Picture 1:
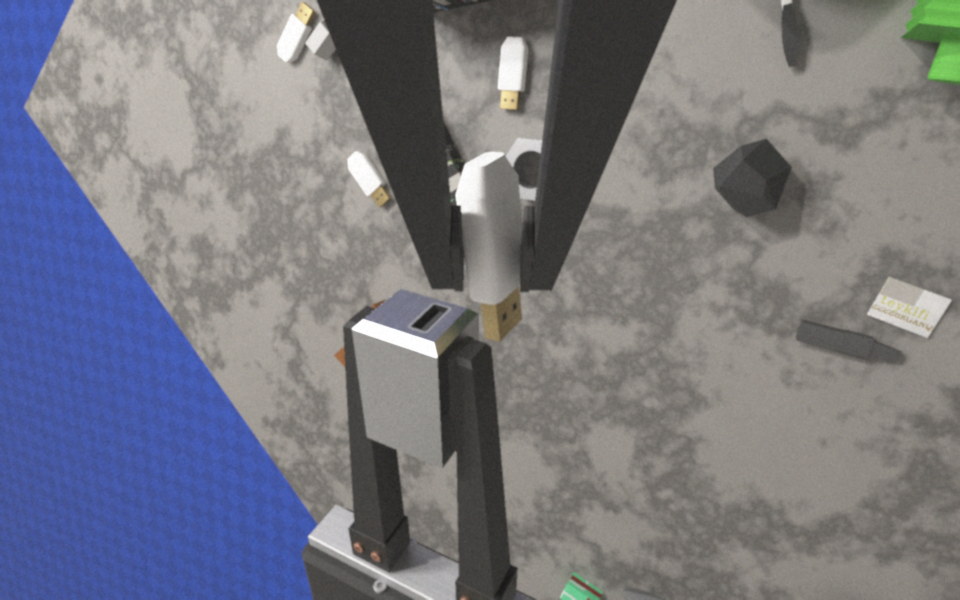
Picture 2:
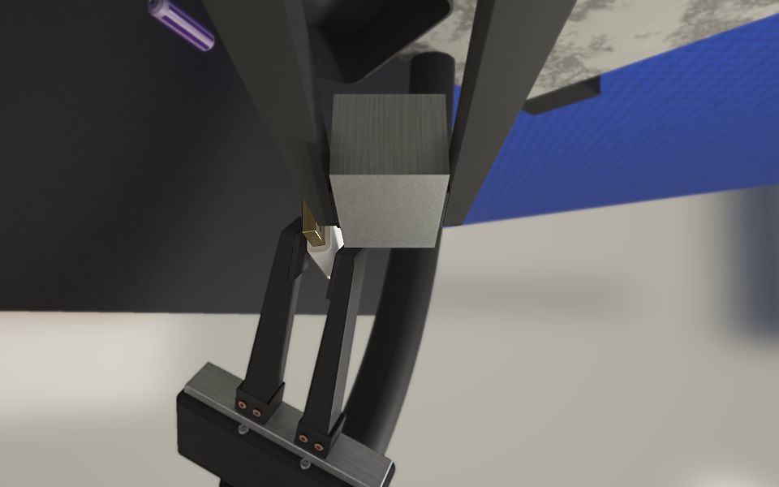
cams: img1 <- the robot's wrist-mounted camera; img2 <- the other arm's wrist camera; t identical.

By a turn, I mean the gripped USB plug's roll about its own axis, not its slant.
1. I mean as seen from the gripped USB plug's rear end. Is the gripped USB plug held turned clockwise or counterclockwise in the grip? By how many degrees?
31° clockwise

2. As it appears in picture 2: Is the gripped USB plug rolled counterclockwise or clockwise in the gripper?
counterclockwise

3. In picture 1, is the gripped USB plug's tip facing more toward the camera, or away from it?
away
